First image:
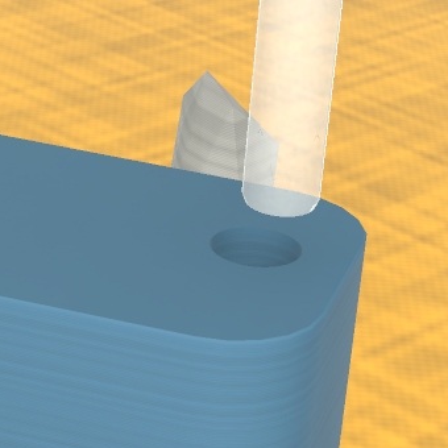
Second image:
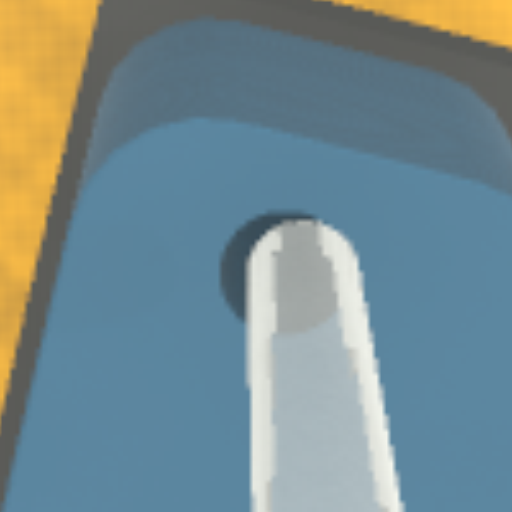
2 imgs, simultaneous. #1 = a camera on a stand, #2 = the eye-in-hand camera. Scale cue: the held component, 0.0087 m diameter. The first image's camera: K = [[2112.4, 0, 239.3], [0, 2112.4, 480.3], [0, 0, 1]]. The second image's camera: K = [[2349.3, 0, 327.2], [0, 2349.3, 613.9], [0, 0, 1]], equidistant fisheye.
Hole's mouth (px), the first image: (256, 246)
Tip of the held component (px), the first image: (279, 202)
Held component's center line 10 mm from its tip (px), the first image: (288, 117)
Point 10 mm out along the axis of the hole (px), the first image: (264, 164)
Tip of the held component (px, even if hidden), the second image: (302, 271)
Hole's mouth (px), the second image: (284, 273)
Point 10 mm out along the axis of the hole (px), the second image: (287, 311)
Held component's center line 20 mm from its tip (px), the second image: (310, 352)
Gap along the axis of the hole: 6.2 mm
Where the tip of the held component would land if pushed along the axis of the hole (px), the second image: (300, 248)
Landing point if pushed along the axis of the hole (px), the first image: (274, 253)
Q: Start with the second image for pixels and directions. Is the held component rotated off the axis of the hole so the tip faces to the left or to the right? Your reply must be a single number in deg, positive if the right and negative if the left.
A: 0.0
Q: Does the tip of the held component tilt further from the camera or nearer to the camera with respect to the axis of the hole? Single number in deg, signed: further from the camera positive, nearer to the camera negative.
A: 0.0
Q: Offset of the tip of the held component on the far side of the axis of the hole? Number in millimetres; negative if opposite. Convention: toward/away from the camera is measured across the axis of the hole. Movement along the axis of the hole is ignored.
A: -2.0
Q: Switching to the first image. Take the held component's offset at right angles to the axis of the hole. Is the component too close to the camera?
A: Yes.
